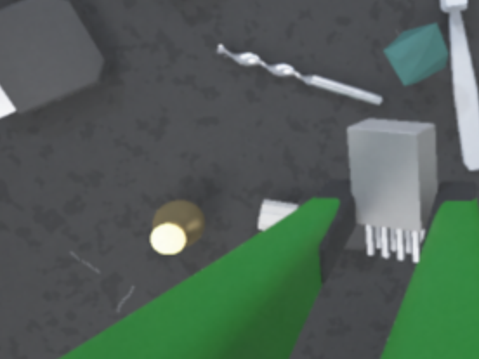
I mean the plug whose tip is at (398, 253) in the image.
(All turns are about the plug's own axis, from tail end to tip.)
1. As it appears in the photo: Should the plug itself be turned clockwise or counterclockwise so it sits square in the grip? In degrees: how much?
Counterclockwise, 18.3 degrees
